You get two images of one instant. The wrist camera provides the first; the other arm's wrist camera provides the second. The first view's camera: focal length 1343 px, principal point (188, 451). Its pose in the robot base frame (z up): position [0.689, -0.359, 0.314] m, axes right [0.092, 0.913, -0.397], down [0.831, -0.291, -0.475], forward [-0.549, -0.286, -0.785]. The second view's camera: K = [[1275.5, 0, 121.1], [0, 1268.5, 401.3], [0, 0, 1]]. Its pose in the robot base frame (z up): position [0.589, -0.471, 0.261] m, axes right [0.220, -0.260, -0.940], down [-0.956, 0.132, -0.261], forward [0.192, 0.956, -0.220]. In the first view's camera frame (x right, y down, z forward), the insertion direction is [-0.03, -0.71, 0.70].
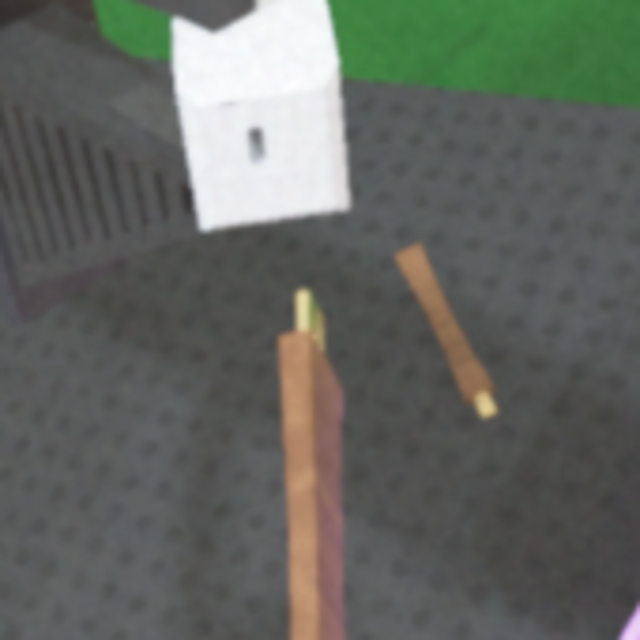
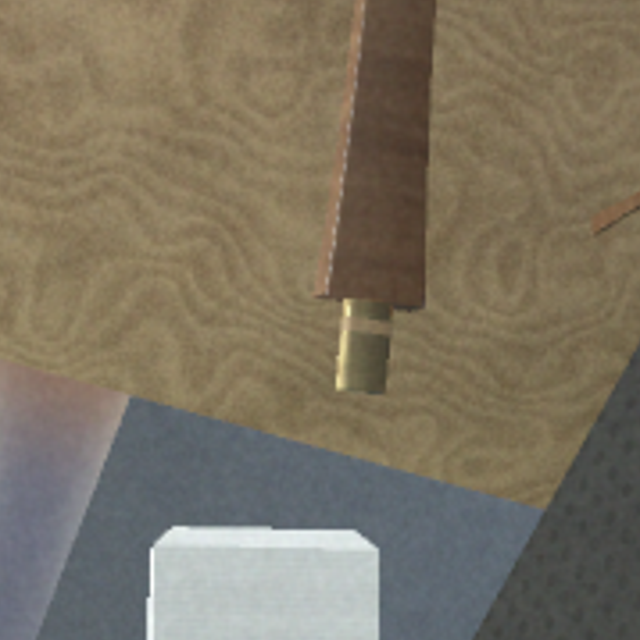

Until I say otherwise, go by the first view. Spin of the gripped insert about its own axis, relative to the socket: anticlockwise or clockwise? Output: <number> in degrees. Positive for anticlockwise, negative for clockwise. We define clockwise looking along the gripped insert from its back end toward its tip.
15
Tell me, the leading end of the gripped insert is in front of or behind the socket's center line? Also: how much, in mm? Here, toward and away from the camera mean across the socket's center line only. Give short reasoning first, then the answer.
The first view: tip at (309, 306), socket at (256, 146)
The second view: tip at (360, 392), socket at (238, 532)
Let g be the gap along the axis, d the offset away from the first view's camera, and s the offset to the right in the first view
s ≈ 2.8 mm
In the first view it looks 14.5 mm out along the axis: 0.54 g + 0.84 d - 0.02 s = 14.5
In the second view it looks 11.2 mm out along the axis: 1.0 g - 0.01 d - 0.06 s = 11.2
Solving: g = 11.5 mm, d = 10.0 mm
Answer: behind, 10.0 mm
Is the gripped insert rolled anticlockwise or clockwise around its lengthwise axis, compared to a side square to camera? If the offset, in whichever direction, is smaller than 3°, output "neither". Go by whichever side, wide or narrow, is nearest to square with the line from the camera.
anticlockwise
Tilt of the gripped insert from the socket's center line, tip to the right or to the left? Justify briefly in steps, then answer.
Tip at (309, 306)
30 mm back along its center line: (317, 585)
If it were straight, that would be at (346, 563)
The difference has a component of 31.6 px to the left
At about 13.41 px/mm, that's 31.6 / 13.41 = 2.4 mm
Its back end leans asin(2.4 / 30) = 5° that way, so its tip points to the right
Answer: right
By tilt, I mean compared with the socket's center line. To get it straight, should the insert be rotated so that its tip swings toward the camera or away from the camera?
Away from the camera
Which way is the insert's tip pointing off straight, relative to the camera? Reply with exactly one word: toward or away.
toward
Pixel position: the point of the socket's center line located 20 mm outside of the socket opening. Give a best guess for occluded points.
(272, 284)
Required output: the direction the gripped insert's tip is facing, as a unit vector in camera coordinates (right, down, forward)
[0.04, -0.77, 0.63]
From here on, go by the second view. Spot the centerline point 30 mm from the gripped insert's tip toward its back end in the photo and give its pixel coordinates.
(393, 26)
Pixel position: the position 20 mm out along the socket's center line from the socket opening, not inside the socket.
(239, 276)
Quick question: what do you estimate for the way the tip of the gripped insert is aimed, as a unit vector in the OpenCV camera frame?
[-0.10, 0.99, -0.08]
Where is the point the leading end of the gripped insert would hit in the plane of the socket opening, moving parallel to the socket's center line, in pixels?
(361, 537)
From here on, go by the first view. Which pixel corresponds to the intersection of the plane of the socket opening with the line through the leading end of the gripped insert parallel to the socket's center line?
(298, 229)
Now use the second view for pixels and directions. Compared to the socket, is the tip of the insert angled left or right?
Left.
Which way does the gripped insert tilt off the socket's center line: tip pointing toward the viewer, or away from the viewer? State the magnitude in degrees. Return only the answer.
away, 4°
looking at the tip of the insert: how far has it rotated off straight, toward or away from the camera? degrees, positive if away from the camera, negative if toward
+4°
